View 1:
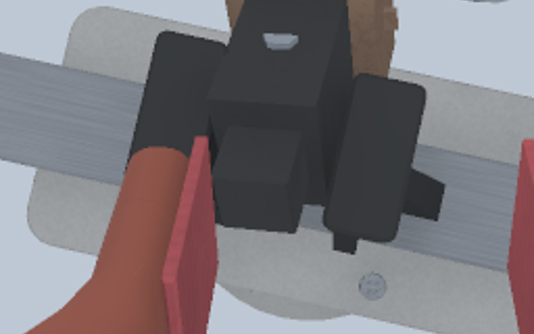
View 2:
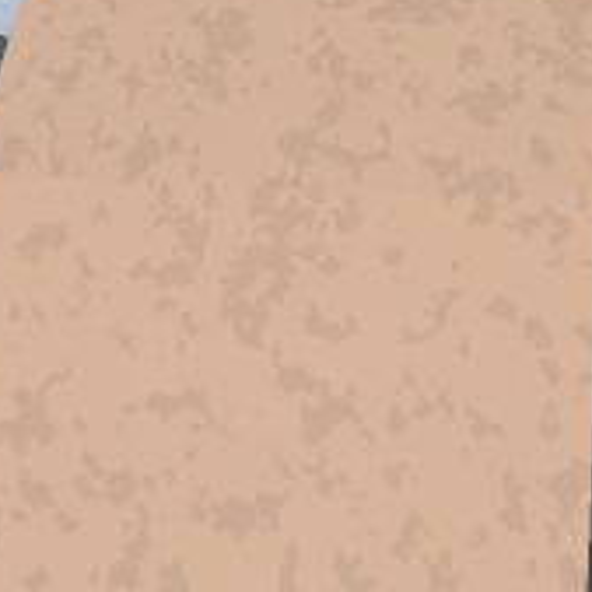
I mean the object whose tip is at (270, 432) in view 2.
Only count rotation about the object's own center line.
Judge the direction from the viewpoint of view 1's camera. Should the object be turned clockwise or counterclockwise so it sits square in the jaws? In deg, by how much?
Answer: clockwise, 11.5°
